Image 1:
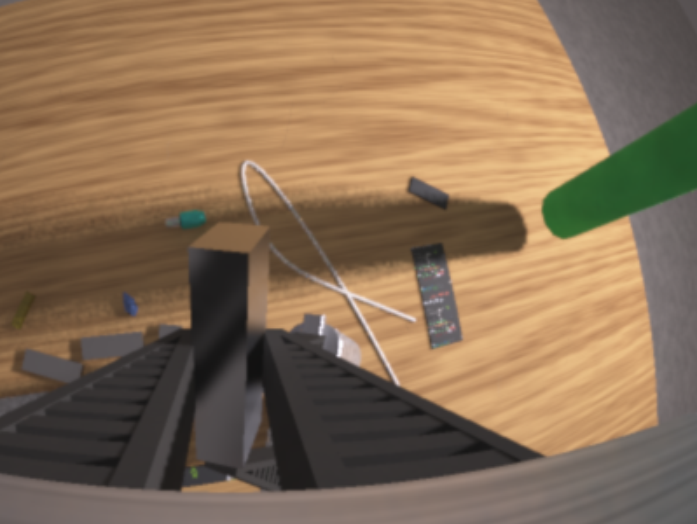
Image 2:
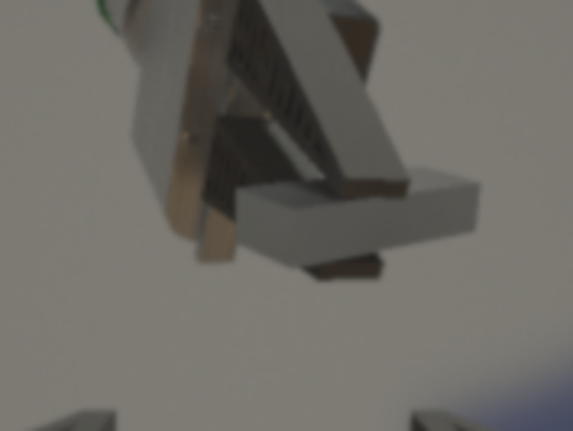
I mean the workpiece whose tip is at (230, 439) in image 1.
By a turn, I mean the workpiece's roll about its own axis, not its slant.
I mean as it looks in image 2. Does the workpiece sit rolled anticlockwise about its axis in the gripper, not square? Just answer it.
Yes
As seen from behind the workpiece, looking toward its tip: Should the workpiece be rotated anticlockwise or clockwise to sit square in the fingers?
Anticlockwise
